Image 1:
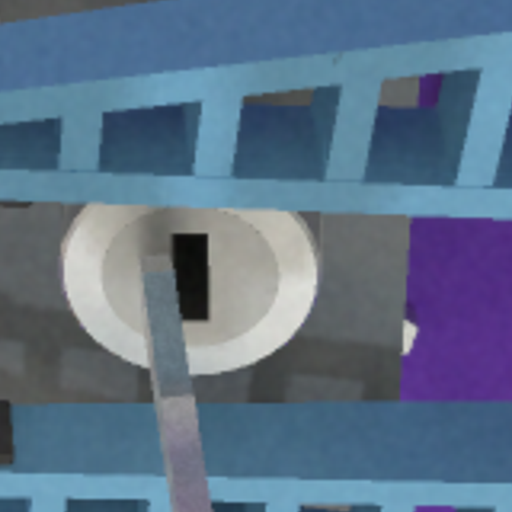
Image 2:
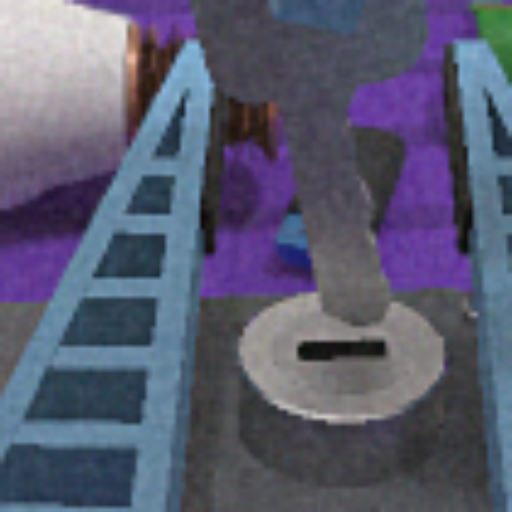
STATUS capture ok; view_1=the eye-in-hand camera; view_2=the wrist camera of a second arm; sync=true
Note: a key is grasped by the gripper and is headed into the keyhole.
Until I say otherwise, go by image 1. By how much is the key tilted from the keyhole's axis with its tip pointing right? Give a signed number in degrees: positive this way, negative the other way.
-9
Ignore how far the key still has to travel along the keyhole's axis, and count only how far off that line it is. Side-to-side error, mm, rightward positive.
-3 mm
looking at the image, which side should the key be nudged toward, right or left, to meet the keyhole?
right
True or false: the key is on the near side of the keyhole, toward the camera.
True
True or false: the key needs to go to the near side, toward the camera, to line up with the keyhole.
False
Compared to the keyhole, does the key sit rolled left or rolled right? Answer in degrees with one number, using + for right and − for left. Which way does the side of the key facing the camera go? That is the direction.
0
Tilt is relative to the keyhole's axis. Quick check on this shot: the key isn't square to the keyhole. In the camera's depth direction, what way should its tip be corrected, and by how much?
Away from the camera, 11°
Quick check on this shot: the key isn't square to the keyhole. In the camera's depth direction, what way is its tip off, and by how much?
Toward the camera, 11°
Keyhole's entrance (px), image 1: (190, 277)
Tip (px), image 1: (153, 266)
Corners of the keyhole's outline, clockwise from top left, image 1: (170, 232), (208, 233), (209, 321), (172, 321)
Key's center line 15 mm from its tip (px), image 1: (177, 415)
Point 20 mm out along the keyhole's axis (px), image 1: (184, 443)
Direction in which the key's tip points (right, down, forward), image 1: [-0.14, -0.85, 0.50]
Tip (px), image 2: (366, 316)
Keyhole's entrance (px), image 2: (342, 350)
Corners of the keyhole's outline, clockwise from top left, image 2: (296, 343), (385, 339), (389, 357), (299, 361)
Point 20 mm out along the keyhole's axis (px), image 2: (350, 179)
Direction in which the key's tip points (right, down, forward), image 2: [0.14, 0.79, 0.60]
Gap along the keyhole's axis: 2 mm
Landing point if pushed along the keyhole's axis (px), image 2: (365, 332)
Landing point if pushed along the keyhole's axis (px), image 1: (154, 250)
